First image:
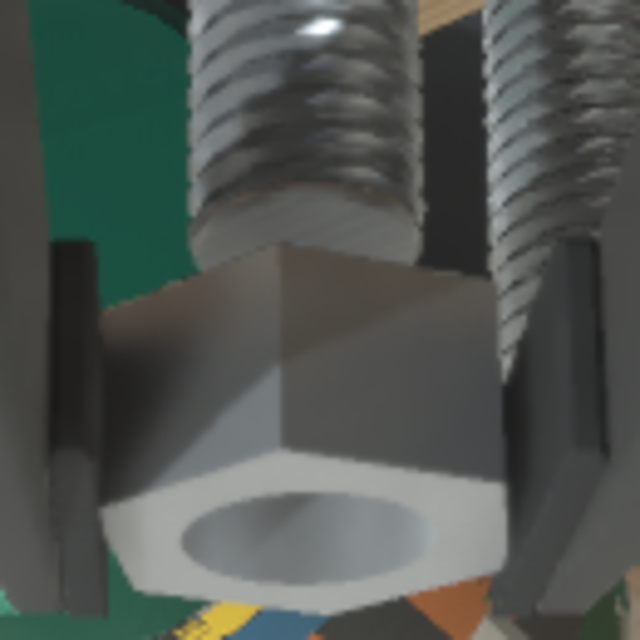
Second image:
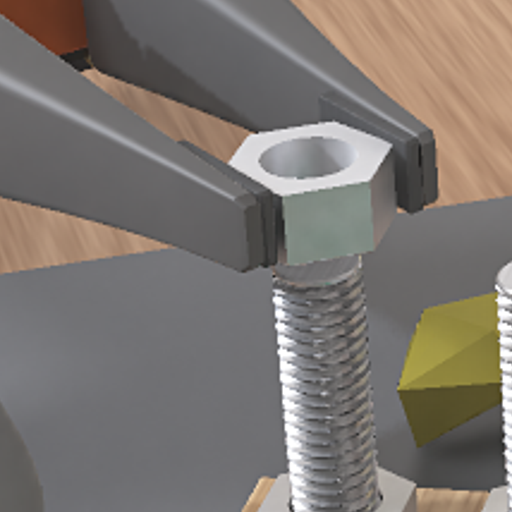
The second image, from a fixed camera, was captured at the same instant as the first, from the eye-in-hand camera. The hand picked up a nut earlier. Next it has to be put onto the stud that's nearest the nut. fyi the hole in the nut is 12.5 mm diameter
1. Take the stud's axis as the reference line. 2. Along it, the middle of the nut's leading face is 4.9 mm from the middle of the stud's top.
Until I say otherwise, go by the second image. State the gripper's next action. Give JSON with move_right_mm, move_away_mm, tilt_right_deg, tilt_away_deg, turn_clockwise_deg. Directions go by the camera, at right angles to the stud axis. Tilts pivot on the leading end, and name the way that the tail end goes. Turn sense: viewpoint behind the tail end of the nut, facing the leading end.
{"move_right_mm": 0.0, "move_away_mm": 0.2, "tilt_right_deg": 0, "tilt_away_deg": 0, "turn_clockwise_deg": 0}
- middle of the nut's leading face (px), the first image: (305, 347)
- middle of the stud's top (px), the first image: (307, 255)
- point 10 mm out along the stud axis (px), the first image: (309, 441)
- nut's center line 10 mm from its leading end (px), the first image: (307, 537)
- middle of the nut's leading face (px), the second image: (313, 228)
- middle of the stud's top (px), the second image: (316, 261)
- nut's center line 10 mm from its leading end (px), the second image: (308, 158)
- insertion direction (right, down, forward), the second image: [-0.01, 0.92, 0.40]
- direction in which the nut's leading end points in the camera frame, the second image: [-0.02, 0.92, 0.40]
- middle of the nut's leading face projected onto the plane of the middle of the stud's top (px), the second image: (316, 262)
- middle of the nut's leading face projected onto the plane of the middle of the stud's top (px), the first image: (303, 257)
